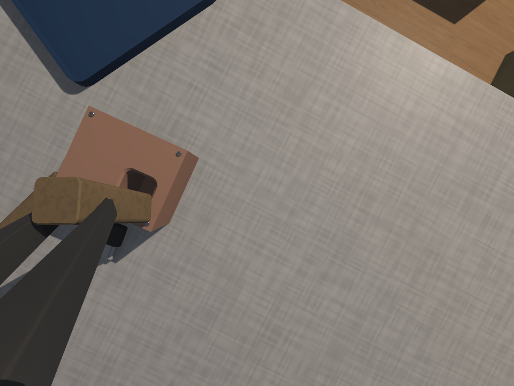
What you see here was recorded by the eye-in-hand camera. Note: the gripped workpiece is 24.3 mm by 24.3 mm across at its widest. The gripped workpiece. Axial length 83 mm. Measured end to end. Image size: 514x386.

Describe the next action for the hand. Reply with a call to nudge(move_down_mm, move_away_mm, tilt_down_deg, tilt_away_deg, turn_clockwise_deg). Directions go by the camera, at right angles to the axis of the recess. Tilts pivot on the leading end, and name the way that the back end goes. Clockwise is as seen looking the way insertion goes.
nudge(-15.7, 1.9, 8, -3, 25)
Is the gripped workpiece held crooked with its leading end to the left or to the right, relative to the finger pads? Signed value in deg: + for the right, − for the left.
1
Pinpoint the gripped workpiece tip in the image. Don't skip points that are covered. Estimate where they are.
(137, 208)
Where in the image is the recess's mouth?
(134, 189)
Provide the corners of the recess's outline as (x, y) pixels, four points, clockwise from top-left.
(126, 167), (157, 181), (143, 211), (112, 198)
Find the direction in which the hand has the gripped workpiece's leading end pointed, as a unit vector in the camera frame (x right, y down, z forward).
[0.01, 0.12, 0.99]
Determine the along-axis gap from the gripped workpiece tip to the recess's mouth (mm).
3.7 mm
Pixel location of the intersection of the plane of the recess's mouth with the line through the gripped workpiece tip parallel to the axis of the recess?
(139, 207)
